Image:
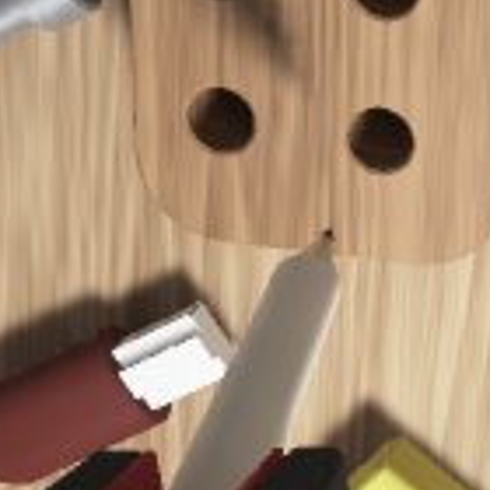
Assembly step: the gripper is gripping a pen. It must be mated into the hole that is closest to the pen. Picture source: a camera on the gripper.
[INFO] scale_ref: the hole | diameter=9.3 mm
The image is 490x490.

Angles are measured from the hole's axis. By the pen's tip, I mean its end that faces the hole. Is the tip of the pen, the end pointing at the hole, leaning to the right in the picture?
No

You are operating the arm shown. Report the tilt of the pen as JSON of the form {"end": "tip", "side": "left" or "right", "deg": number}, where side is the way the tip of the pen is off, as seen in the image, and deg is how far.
{"end": "tip", "side": "left", "deg": 5}

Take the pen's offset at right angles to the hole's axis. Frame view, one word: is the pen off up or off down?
down

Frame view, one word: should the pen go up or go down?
up

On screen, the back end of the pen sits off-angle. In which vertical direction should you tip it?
Up

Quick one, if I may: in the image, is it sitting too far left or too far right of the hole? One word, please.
left

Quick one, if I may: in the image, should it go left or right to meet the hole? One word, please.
right

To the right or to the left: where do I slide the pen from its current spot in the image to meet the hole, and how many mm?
To the right, 2.2 mm
